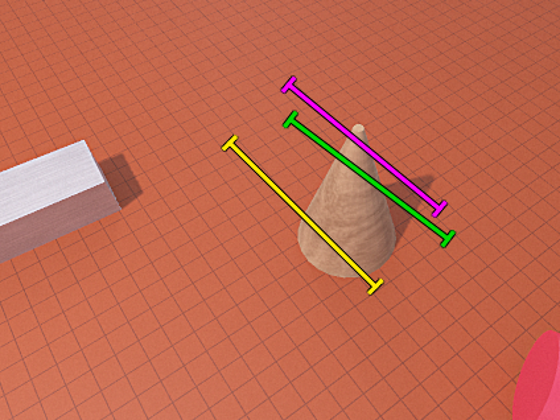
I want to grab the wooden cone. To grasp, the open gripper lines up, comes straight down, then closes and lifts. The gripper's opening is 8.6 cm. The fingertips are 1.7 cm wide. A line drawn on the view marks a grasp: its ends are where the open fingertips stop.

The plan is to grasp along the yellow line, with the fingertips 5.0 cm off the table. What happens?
The fingers miss it, and close on air.
